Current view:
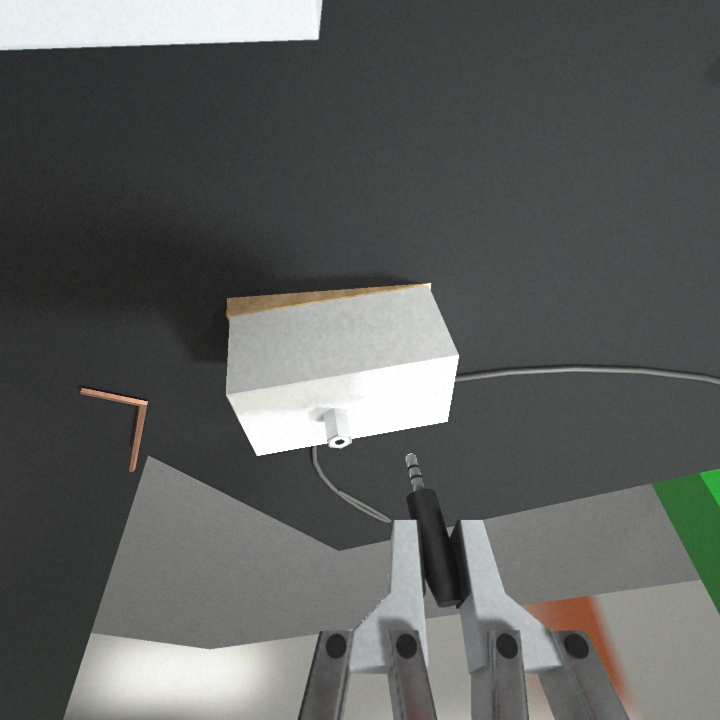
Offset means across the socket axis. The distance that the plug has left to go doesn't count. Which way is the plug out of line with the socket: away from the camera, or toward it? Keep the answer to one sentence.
It is out of line toward the camera.

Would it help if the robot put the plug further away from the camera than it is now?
Yes

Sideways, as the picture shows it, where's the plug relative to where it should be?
Too far right

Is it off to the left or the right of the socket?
right

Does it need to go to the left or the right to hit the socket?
left

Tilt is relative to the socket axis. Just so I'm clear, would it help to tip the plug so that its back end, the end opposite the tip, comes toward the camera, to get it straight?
No

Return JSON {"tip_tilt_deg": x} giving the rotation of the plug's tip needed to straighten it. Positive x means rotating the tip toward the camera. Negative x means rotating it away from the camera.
{"tip_tilt_deg": 3}

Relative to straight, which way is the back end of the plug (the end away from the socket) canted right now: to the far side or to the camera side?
Camera side
